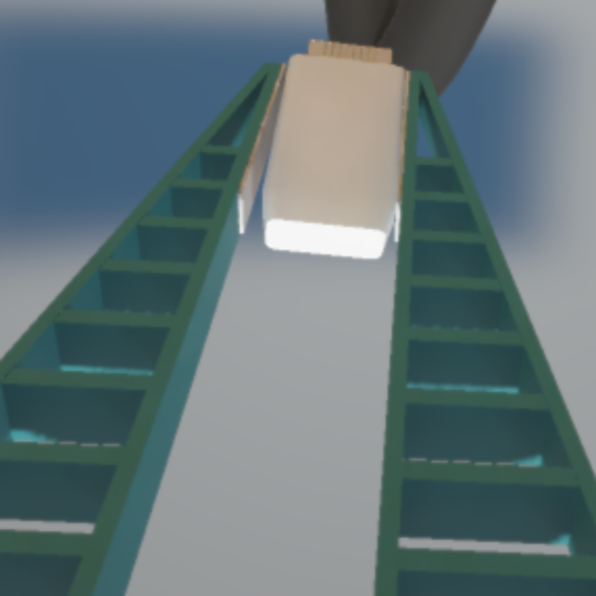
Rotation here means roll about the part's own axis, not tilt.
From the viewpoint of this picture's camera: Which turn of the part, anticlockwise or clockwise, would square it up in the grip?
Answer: anticlockwise
